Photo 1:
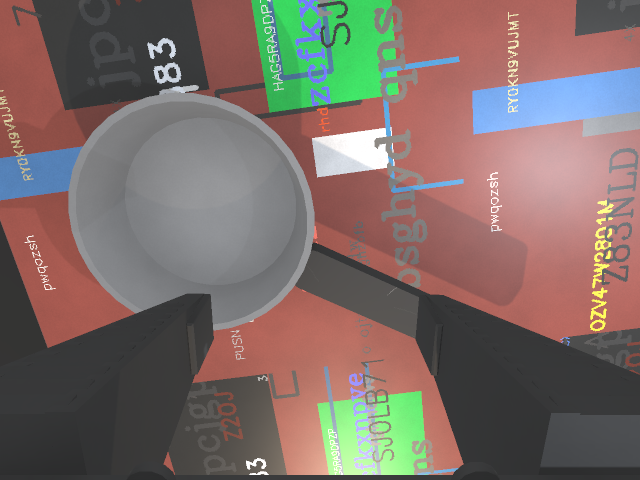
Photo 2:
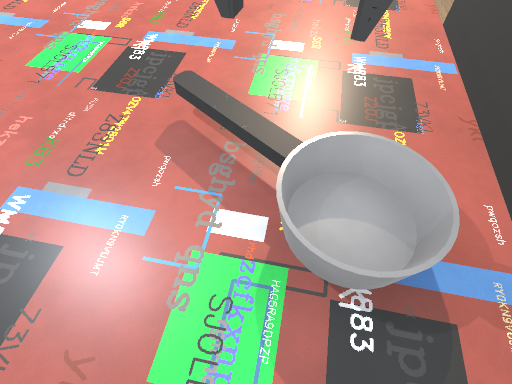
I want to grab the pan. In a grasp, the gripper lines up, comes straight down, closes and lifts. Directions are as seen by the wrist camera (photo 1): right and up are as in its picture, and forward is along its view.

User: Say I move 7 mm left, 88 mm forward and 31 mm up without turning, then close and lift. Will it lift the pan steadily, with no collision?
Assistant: No.

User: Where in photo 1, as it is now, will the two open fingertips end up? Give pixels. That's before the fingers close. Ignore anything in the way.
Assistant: (247, 213) and (357, 214)

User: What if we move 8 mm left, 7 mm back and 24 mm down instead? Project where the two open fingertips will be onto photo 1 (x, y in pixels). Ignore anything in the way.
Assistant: (168, 423) and (387, 423)

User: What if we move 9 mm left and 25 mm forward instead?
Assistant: (204, 301) and (368, 302)

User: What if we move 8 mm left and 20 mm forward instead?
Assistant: (203, 304) and (375, 305)
